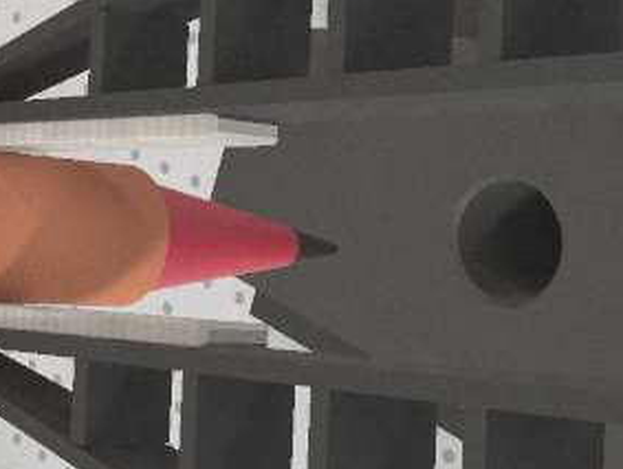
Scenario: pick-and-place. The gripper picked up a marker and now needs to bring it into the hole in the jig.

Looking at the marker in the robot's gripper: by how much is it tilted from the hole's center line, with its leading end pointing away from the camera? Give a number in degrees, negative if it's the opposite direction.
-2

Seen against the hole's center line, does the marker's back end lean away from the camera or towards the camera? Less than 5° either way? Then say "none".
none

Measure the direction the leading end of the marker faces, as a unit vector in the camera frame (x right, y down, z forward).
[0.76, 0.07, 0.65]

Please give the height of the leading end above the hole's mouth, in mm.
25 mm

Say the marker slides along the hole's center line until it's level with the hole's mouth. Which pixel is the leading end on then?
(464, 241)

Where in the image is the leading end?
(332, 249)

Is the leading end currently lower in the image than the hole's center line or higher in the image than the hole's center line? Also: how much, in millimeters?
0 mm

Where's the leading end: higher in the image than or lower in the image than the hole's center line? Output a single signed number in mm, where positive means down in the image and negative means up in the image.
0

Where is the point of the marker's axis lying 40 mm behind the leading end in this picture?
(57, 231)

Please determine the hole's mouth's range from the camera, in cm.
21.0 cm

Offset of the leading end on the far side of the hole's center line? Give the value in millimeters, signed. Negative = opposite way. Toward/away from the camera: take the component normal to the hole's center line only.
6

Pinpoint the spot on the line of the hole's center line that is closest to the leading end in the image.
(374, 249)

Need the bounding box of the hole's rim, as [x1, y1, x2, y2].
[454, 179, 559, 302]

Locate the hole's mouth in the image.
(505, 241)
